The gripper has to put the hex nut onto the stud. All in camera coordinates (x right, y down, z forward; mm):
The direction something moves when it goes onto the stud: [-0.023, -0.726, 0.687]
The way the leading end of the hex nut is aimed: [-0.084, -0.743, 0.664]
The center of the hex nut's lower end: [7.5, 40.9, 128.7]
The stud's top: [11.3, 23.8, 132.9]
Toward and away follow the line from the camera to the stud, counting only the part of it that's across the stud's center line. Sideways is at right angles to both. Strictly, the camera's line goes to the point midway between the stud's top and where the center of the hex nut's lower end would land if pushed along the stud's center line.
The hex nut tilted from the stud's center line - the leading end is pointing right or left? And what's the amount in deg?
3° left

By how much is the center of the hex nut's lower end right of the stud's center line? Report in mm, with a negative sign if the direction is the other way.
-5

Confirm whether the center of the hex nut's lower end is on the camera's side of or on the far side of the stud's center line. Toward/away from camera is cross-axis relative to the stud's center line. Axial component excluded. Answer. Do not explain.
Far side

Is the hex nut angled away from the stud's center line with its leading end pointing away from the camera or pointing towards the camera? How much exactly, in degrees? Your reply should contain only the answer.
2° towards
